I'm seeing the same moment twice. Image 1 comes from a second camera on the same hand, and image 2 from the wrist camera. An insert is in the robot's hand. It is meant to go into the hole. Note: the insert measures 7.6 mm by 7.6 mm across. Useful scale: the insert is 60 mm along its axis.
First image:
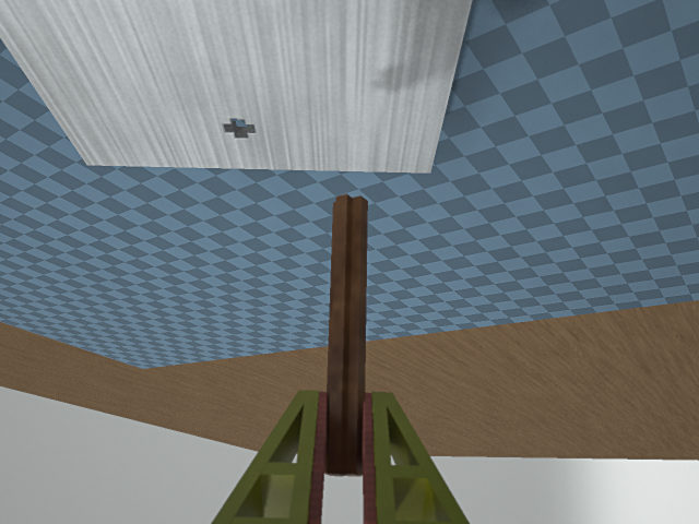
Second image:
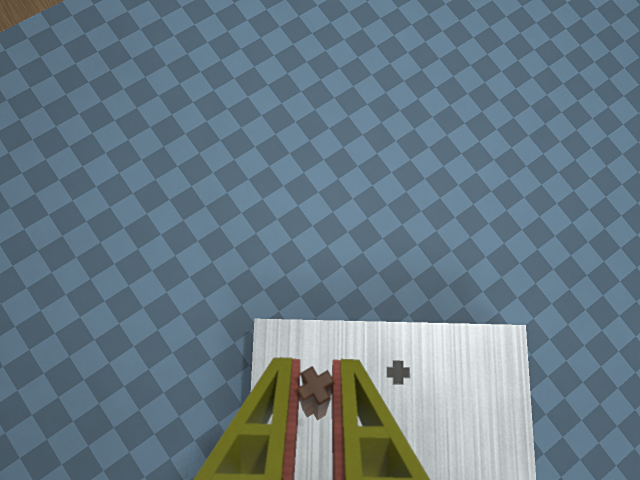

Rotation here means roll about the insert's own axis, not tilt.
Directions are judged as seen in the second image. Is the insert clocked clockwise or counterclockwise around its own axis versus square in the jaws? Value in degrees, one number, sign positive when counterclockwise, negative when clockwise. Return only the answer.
+31.7
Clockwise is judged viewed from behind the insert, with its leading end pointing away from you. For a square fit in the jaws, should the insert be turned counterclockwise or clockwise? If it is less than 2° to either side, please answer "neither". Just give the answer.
Clockwise
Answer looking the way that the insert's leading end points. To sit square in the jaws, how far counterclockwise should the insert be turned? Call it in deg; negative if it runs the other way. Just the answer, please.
-31.7
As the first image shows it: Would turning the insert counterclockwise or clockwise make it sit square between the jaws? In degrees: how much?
Clockwise, 31.7°
